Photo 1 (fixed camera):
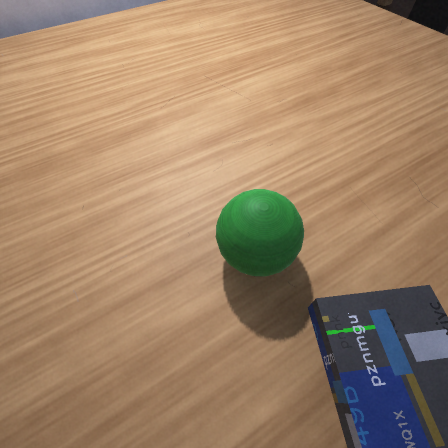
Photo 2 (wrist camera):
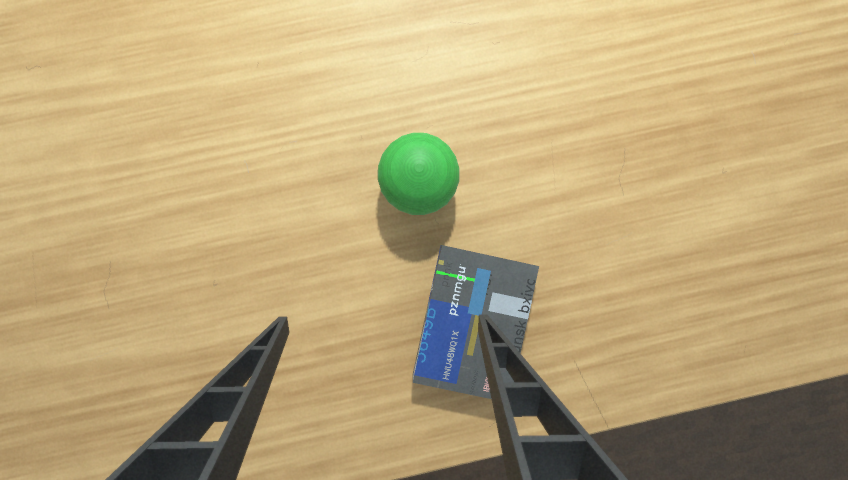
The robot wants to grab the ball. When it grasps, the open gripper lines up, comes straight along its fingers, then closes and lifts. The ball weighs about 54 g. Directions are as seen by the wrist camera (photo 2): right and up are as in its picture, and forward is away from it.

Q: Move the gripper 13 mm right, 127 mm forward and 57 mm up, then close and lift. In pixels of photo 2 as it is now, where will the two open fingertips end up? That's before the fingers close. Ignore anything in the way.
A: (371, 193) and (474, 193)

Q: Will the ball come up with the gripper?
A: No.
